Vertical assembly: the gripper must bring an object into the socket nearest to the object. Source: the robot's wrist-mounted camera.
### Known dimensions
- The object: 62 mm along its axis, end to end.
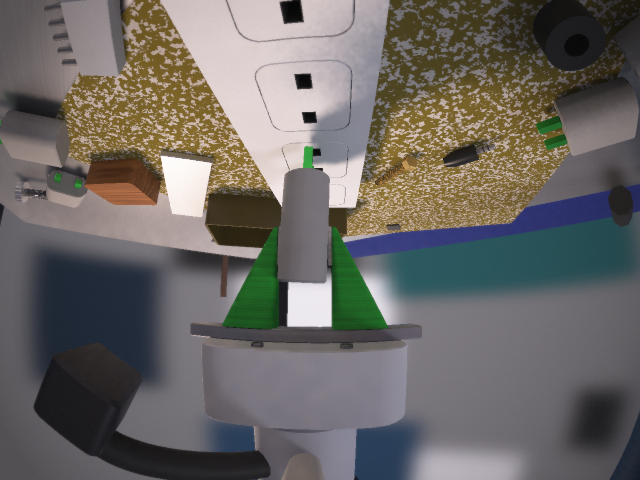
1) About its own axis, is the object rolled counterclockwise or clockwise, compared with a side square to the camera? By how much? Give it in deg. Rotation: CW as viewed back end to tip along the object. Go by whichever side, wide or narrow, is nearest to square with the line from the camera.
4 deg counterclockwise
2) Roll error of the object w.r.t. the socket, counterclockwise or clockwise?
clockwise
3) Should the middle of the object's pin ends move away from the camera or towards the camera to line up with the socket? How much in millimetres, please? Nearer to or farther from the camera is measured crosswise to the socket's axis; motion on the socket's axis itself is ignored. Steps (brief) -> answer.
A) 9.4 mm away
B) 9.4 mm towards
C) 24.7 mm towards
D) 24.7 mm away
Tip at (309, 159), socket at (316, 162)
Gap along the axis ≈ 3.2 mm
Pushed straight in, it lands at (309, 153)
Its miss has a component of 8.5 px towards the camera
Scale that way ≈ 0.9 px/mm
Offset = 8.5 / 0.9 = 9.4 mm
Final answer: A
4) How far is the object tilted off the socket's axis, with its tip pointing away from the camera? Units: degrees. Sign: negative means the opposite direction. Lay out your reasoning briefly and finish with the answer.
If it were straight, the object would be seen about 61° from end-on
It's seen about 64° from end-on
Its back end leans 64 - 61 = 3° away from the camera, so its tip points towards the camera
Final answer: -3
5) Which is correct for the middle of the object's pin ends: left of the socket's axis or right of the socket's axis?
left
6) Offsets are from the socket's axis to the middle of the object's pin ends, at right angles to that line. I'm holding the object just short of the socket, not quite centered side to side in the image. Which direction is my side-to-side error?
Leftward.
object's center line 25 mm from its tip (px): (307, 205)
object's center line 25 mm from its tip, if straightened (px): (308, 204)
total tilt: 3 deg
